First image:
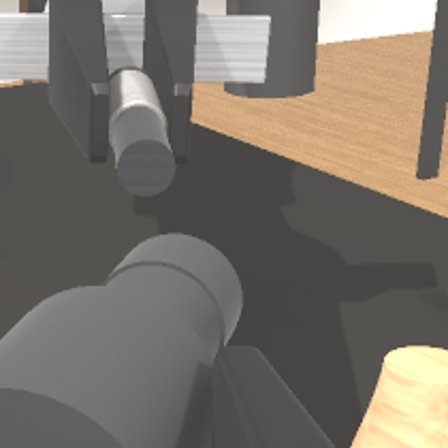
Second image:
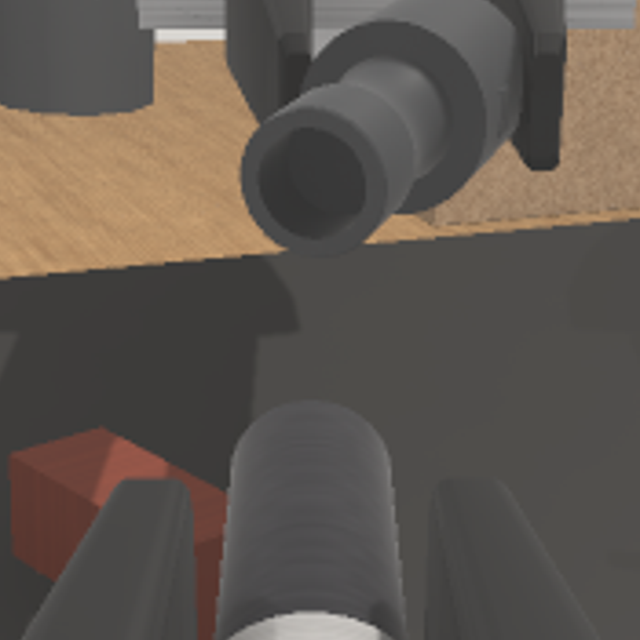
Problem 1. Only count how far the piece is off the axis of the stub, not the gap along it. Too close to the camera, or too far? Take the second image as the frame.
Too close.

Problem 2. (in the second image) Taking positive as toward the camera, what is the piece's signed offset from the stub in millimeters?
+1.9 mm

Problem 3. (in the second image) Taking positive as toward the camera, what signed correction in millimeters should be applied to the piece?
-1.9 mm

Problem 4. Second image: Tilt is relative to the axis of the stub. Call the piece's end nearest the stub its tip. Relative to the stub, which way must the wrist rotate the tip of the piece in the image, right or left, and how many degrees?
Right, 19 degrees

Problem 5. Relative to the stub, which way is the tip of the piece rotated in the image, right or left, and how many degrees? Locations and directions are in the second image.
Left, 19 degrees

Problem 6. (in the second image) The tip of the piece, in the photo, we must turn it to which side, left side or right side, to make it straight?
right
